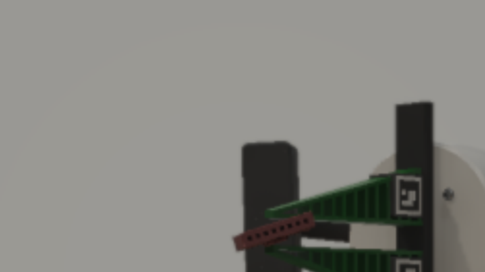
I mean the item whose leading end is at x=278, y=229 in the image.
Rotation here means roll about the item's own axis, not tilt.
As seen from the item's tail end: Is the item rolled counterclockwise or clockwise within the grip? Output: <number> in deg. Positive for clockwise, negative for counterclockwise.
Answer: 17
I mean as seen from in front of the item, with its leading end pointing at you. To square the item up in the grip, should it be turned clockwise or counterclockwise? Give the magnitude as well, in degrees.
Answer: clockwise, 17 deg
